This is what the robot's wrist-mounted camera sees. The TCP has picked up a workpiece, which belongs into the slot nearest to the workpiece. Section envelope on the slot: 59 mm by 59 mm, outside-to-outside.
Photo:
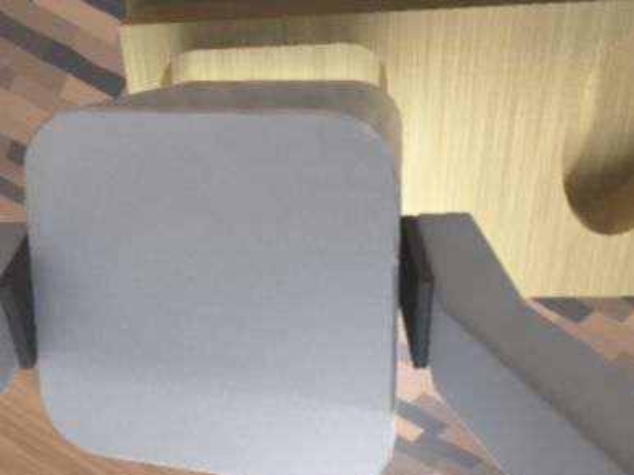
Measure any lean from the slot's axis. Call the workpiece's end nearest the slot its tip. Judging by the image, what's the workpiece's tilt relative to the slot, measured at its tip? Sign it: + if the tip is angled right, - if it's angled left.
11°
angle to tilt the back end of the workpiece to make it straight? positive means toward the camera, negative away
-17°
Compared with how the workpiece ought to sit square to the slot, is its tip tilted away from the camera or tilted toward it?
Away from the camera
